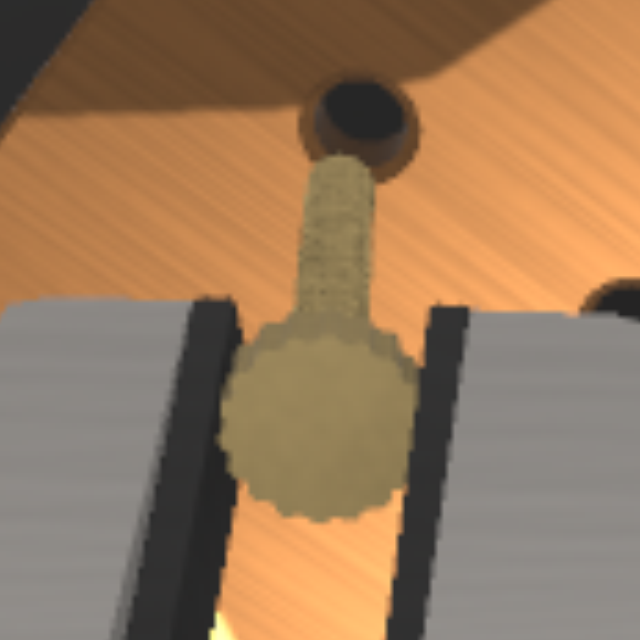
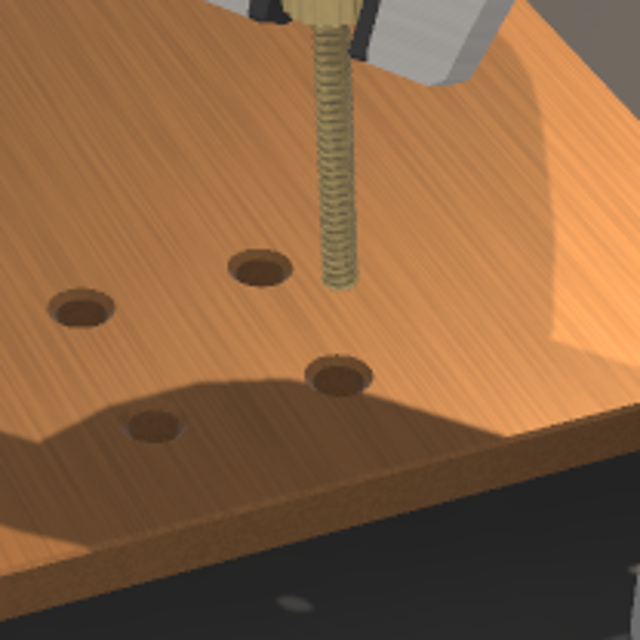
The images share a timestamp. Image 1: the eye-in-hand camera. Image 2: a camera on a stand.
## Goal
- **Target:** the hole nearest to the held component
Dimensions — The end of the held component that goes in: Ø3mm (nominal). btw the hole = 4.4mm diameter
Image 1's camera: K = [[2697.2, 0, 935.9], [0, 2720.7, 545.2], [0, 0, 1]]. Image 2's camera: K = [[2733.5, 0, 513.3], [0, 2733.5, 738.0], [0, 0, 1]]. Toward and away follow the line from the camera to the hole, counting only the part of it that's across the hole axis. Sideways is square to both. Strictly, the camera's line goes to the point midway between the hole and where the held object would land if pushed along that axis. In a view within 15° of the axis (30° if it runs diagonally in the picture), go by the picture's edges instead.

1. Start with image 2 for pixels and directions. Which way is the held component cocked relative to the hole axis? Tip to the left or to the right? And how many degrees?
3° right
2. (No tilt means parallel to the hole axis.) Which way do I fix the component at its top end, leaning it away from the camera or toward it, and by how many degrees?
Toward the camera, 2°
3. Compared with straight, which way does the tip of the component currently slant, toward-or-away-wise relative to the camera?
Toward the camera
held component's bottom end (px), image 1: (340, 184)
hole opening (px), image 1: (359, 128)
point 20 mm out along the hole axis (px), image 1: (317, 276)
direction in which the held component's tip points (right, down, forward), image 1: [-0.17, -0.43, 0.88]
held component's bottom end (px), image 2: (340, 282)
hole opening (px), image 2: (338, 375)
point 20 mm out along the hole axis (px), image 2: (346, 168)
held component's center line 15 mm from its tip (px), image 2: (334, 116)
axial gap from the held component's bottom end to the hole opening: 9.6 mm
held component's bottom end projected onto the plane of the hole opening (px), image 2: (336, 378)
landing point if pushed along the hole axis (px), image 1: (359, 120)
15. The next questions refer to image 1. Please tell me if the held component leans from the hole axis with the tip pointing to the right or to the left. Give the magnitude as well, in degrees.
4° left
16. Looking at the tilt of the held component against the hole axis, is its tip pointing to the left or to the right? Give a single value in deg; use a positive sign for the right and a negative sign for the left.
-4
